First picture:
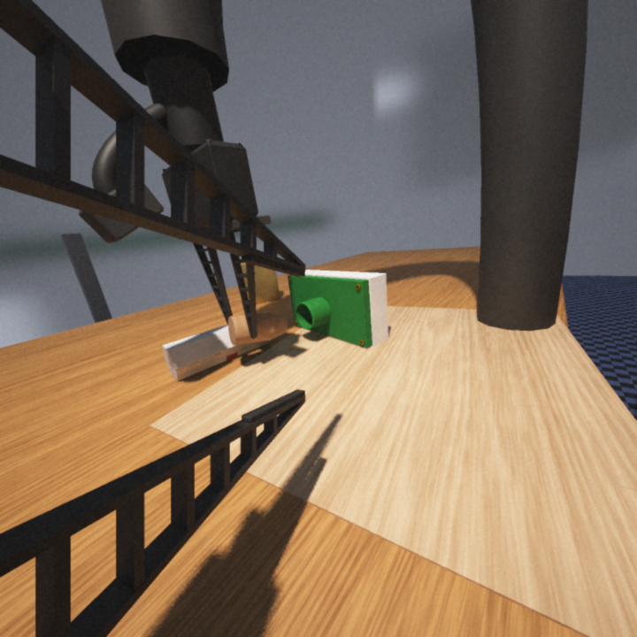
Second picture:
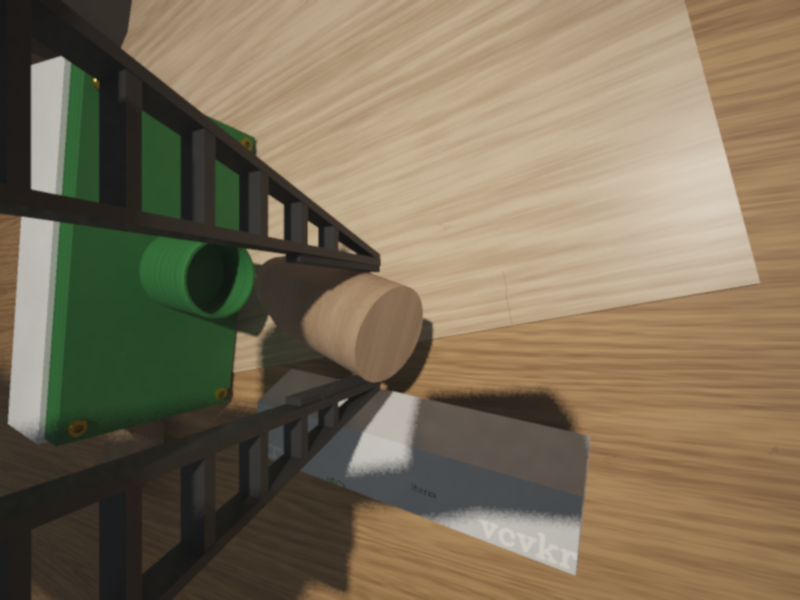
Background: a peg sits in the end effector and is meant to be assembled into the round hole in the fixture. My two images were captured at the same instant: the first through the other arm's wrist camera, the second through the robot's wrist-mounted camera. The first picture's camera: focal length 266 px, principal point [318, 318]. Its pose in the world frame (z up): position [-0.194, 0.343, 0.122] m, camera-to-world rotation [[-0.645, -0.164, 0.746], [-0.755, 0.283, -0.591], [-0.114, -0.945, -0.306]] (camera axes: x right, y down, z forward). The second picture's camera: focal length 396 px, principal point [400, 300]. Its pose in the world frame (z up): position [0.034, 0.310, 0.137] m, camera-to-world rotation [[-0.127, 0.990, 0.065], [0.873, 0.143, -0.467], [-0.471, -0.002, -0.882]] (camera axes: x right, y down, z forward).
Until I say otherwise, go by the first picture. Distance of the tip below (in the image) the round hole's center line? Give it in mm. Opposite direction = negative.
1
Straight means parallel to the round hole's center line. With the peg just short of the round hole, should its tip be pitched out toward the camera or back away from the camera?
Back away from the camera
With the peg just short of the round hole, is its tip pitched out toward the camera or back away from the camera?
Out toward the camera
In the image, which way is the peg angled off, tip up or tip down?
Tip down
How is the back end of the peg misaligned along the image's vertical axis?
Tilted up
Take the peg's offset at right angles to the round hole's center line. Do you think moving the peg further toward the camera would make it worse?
Yes
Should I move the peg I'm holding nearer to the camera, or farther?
I should move it farther.
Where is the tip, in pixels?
[284, 324]
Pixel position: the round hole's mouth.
[304, 316]
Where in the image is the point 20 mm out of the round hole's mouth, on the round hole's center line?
[289, 321]
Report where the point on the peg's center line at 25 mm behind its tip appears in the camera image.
[261, 327]
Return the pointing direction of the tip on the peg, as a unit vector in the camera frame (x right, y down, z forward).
[0.86, -0.11, 0.50]
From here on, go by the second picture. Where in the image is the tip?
[276, 281]
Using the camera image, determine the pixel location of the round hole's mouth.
[222, 278]
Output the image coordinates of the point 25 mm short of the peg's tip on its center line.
[321, 302]
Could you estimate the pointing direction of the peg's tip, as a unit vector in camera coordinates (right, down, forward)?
[-0.76, -0.30, 0.58]
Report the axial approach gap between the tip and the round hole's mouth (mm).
29
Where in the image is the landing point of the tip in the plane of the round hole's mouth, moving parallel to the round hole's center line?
[223, 272]
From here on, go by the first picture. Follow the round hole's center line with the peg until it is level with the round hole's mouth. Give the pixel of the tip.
[305, 316]
